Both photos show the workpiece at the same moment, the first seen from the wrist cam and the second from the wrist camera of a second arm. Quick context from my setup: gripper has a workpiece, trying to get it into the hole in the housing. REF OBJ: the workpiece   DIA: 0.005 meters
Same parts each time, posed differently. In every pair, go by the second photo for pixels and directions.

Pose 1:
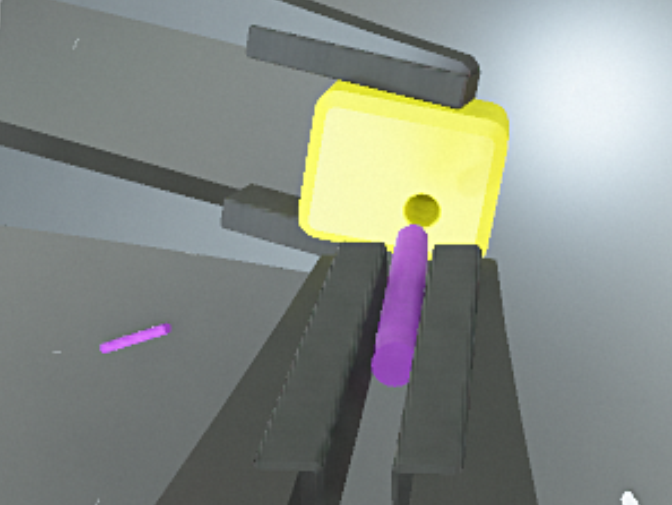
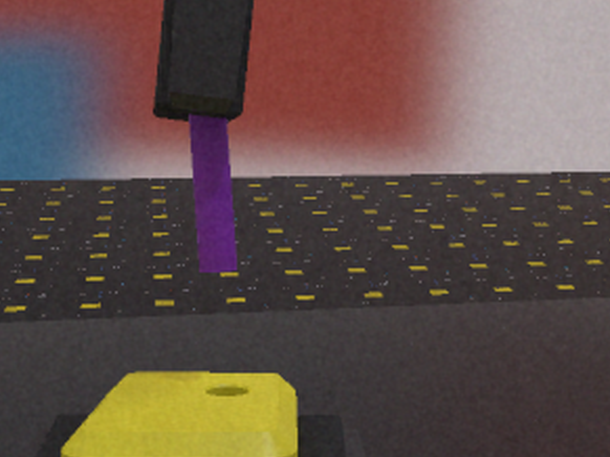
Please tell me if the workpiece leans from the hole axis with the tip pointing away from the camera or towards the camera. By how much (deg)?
Towards, 3°

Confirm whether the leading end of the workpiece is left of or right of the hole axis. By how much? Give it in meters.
Left, 0.0012 m

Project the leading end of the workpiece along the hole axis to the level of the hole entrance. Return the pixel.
(218, 389)

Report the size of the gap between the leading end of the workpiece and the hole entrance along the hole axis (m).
0.0159 m

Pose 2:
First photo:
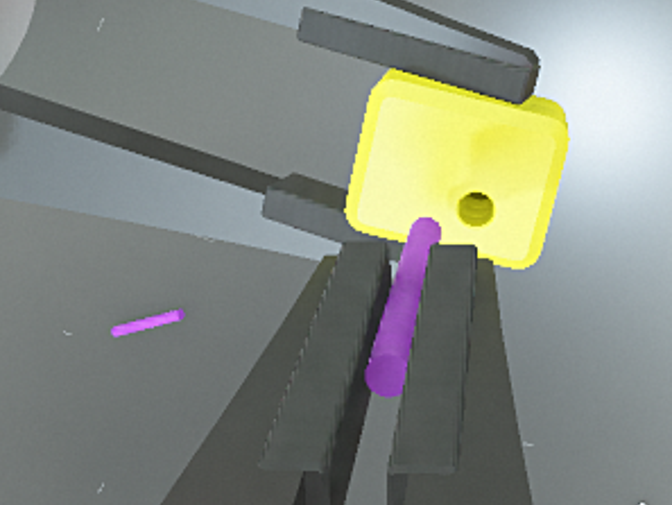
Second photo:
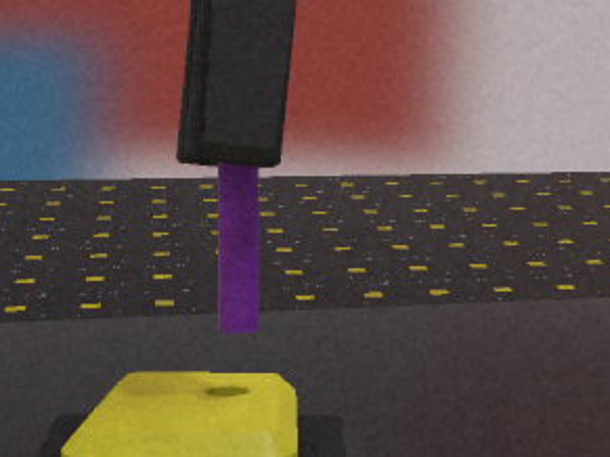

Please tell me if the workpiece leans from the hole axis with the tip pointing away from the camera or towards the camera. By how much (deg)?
Towards, 1°

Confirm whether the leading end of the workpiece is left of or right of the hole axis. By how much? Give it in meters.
Right, 0.0014 m

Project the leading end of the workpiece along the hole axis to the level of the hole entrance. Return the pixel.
(238, 403)

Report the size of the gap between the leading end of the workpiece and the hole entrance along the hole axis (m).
0.0094 m
